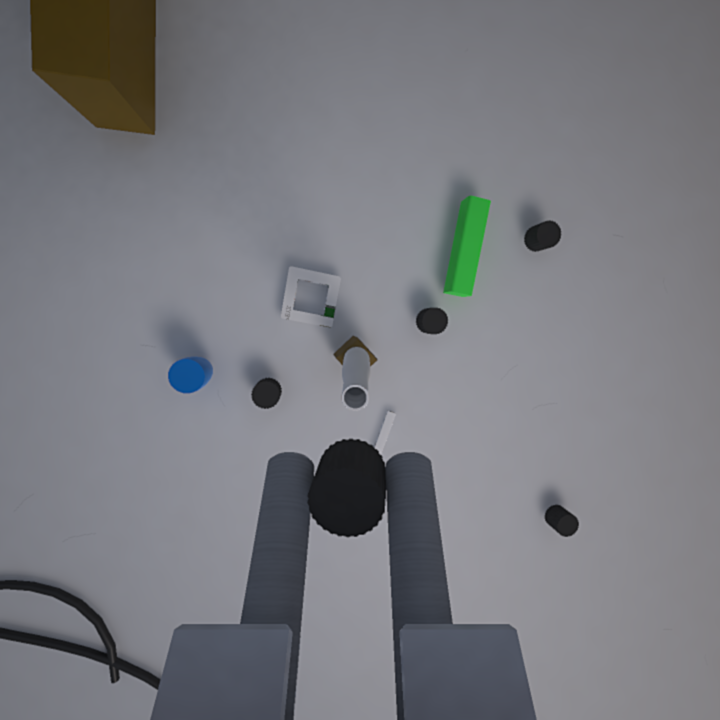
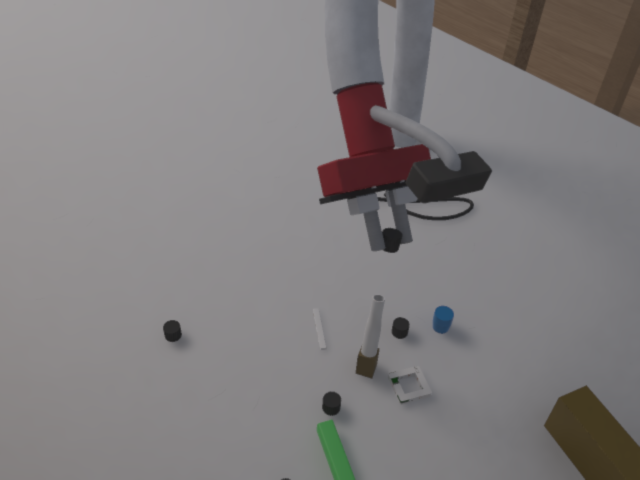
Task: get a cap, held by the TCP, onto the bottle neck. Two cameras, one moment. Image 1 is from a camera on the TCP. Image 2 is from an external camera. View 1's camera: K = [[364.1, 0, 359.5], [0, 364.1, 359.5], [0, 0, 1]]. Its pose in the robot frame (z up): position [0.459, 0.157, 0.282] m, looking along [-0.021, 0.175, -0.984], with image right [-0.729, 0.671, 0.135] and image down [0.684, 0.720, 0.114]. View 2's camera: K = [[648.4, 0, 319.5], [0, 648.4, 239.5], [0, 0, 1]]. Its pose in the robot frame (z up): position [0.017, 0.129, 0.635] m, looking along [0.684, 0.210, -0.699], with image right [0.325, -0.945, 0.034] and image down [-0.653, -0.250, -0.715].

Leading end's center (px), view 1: (352, 469)
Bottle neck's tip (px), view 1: (355, 397)
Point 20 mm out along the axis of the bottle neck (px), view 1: (354, 413)
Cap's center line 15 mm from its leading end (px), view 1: (346, 499)
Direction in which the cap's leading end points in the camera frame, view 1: [0.07, -0.24, 0.97]
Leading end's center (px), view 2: (388, 247)
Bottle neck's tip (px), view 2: (378, 298)
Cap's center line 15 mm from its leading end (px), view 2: (392, 234)
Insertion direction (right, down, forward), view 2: [-0.09, 0.82, 0.56]
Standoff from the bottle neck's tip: 66.8 mm
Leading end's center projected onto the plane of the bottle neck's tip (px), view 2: (379, 298)
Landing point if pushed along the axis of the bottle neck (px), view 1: (355, 396)
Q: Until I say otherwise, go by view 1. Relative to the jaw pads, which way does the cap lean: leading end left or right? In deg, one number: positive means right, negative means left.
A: 4
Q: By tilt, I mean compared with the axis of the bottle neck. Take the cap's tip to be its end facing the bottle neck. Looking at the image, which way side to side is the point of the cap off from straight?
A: Right
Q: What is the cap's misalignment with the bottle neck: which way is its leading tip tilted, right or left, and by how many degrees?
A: Right, 4 degrees
